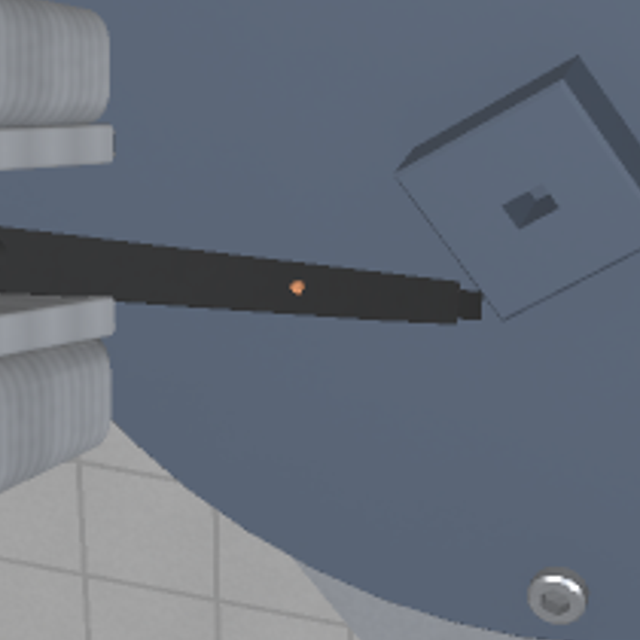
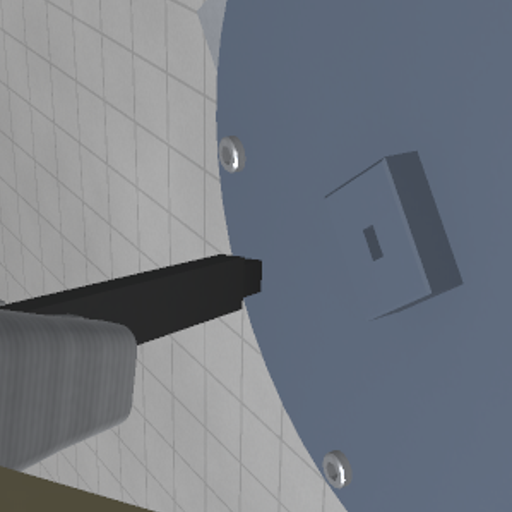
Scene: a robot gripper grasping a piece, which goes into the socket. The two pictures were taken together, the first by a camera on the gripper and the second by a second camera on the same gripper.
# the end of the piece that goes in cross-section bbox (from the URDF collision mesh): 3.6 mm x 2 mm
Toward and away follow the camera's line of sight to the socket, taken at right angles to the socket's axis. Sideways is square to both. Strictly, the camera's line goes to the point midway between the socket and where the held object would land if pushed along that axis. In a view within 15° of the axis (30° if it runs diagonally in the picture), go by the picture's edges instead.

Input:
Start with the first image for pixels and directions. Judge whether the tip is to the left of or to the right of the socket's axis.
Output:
Left
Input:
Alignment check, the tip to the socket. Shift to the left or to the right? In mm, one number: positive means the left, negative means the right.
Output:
-0.7
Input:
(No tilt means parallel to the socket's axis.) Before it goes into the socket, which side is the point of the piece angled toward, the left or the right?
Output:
It's angled toward the right.
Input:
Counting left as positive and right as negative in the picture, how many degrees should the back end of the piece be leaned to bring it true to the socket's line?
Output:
-27°
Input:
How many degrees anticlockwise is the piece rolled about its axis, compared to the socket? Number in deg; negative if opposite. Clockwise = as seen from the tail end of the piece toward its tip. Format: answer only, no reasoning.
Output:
-28
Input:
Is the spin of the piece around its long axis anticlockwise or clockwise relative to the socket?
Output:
Clockwise
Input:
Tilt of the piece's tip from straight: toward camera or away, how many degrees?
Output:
Away, 22°
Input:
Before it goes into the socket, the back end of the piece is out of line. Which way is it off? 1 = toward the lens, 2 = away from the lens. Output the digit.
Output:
1
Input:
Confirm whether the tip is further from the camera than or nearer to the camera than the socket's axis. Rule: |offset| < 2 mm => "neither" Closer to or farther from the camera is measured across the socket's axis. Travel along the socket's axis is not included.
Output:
neither
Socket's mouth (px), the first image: (530, 206)
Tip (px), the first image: (460, 305)
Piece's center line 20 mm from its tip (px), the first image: (291, 289)
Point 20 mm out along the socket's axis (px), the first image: (452, 337)
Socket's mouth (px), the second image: (373, 243)
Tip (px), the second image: (254, 275)
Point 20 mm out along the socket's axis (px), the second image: (228, 280)
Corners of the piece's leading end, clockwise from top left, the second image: (247, 258), (262, 260), (261, 291), (245, 289)
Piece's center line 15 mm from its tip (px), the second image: (183, 295)
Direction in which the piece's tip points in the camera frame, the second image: [0.26, -0.12, 0.96]
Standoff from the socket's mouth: 17.2 mm
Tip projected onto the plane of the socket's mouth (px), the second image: (377, 243)
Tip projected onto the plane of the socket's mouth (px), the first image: (526, 195)
